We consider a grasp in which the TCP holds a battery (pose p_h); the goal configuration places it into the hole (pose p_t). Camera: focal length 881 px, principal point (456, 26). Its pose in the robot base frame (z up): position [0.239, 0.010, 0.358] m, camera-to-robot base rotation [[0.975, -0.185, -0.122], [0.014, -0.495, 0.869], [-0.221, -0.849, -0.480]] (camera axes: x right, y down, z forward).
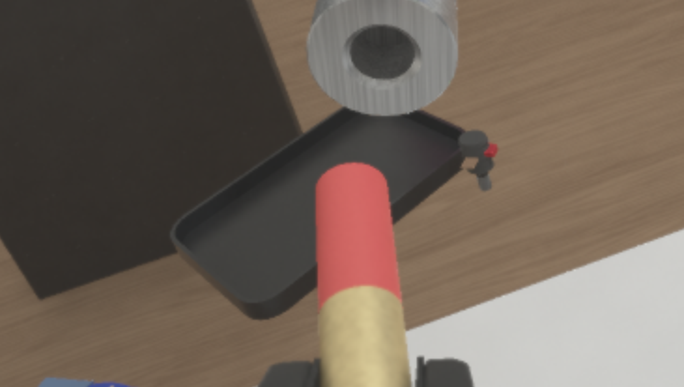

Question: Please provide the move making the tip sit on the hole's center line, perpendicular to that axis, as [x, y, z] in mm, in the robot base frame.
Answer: [3.3, -0.1, 2.2]
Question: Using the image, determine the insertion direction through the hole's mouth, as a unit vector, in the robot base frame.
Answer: [-0.01, 1.00, 0.06]
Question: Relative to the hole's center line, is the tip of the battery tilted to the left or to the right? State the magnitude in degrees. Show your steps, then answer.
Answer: Tip at (351, 188)
30 mm back along its center line: (364, 361)
If it were straight, that would be at (327, 364)
The difference has a component of 36.1 px to the right
At about 8.46 px/mm, that's 36.1 / 8.46 = 4.3 mm
Its tail end leans asin(4.3 / 30) = 8° that way, so its tip points to the left
So: Left, 8°
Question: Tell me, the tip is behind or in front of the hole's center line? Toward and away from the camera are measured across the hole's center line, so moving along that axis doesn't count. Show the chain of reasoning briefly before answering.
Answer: Tip at (351, 188), hole at (381, 57)
Gap along the axis ≈ 29.5 mm
Pushed straight in, it lands at (367, 71)
Its miss has a component of 15.2 px away from the viewer
Scale that way ≈ 4.68 px/mm
Offset = 15.2 / 4.68 = 3.2 mm
So: Behind
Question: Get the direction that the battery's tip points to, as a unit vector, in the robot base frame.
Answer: [-0.15, 0.99, 0.09]
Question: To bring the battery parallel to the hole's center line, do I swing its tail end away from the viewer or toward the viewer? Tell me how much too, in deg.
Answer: Away, 1°
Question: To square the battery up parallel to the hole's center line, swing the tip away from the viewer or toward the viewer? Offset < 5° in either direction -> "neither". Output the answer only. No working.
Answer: neither
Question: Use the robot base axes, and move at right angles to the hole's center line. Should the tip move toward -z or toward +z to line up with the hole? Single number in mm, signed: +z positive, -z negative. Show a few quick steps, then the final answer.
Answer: Move to the right ≈ 2.2 mm, along [0.93, 0.03, -0.36]
Move away from the viewer ≈ -3.2 mm, along [-0.36, 0.05, -0.93]
z: 2.2 × -0.36 + -3.2 × -0.93 = 2.2 mm
So: 2.2
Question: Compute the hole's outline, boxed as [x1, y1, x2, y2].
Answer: [349, 30, 414, 83]
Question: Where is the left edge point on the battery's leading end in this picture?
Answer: (316, 188)
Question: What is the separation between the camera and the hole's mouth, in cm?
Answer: 15.4 cm
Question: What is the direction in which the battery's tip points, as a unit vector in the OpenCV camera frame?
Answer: [-0.15, -0.53, 0.83]
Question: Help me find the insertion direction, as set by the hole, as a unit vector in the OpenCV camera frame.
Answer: [-0.01, -0.54, 0.84]
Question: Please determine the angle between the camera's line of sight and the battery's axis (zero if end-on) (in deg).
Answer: 43°
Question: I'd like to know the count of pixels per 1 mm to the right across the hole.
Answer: 5.8
